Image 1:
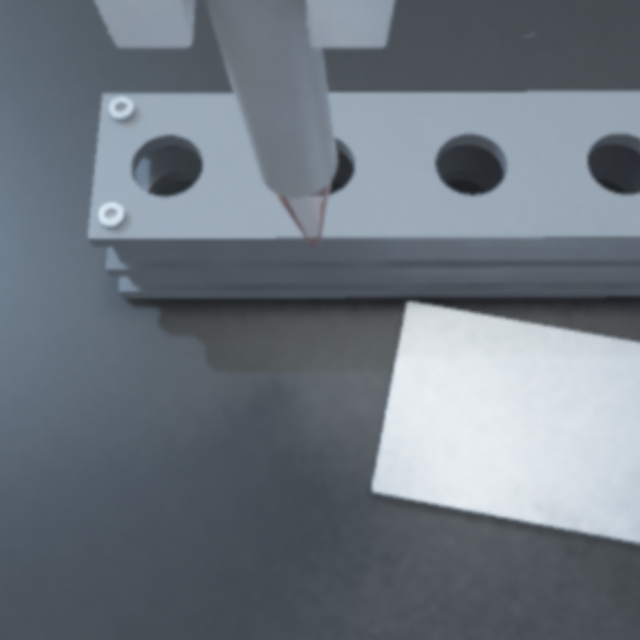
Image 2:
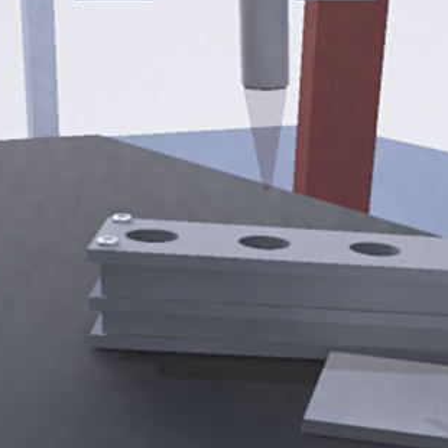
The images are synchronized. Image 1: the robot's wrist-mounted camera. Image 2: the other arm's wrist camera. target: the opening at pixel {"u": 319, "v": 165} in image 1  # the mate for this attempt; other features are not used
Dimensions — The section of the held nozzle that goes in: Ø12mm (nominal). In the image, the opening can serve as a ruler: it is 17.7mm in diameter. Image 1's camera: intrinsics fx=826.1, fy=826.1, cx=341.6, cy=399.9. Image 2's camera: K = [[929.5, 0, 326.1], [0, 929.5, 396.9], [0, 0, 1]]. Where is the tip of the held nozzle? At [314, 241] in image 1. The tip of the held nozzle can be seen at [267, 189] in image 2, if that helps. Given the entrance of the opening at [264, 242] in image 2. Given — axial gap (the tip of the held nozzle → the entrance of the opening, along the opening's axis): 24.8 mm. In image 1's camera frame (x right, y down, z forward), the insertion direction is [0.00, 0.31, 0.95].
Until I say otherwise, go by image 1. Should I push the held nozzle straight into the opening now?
No. Tilt the held nozzle's top 4.0 degrees to the right and 2.5 degrees away from the viewer, pivoting on its leading end. Move the held nozzle 34.8 mm away from the viewer. Then slide it straight in.
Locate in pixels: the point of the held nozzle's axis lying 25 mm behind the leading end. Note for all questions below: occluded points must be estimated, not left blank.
[300, 175]
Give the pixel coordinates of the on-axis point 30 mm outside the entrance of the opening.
[315, 80]
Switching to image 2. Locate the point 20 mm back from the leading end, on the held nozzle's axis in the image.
[265, 118]
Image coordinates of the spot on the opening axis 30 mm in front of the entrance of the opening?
[269, 150]
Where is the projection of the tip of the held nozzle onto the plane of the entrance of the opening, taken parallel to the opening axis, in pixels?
[263, 272]
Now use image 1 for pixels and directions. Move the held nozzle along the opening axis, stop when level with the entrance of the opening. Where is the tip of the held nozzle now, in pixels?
[318, 295]
